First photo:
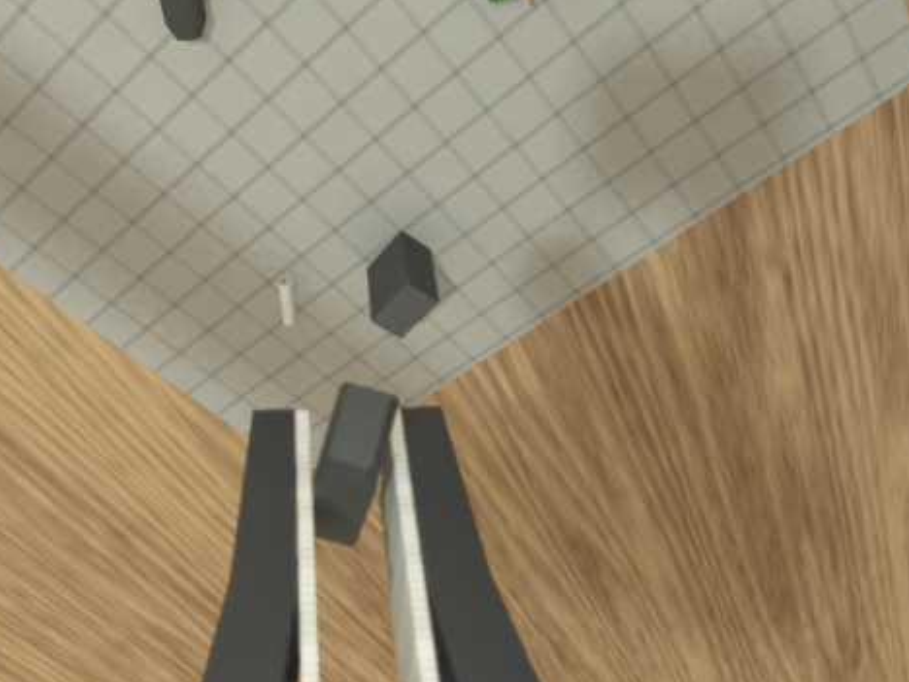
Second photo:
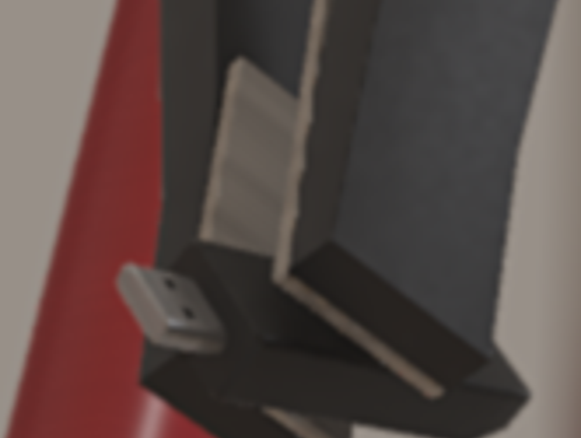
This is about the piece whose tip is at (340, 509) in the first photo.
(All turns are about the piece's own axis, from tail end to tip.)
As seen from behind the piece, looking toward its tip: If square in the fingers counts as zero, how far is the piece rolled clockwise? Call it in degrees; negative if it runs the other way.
17
